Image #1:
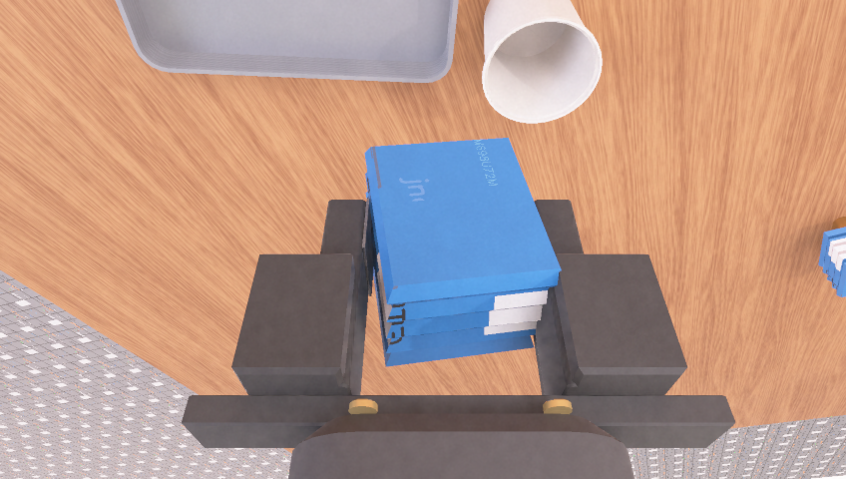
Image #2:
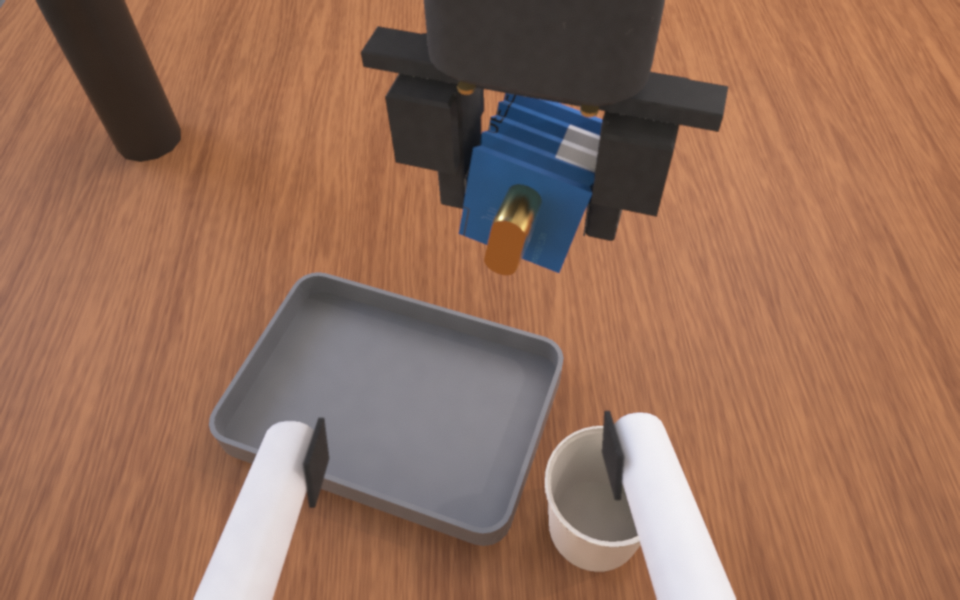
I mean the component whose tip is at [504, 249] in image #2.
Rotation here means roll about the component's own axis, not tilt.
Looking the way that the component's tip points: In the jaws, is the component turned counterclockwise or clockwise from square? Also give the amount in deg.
counterclockwise, 10°
